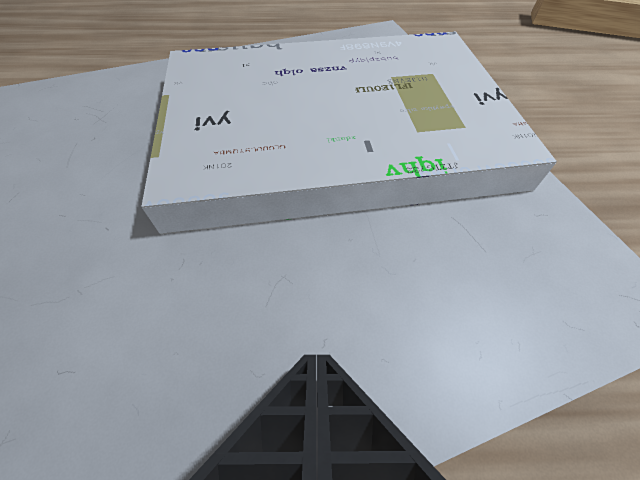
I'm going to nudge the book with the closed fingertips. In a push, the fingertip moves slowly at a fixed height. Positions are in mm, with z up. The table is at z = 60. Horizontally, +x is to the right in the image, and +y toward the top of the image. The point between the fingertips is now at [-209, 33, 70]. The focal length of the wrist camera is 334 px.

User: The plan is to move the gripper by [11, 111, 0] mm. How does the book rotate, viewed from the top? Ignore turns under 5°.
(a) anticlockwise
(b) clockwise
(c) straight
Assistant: c
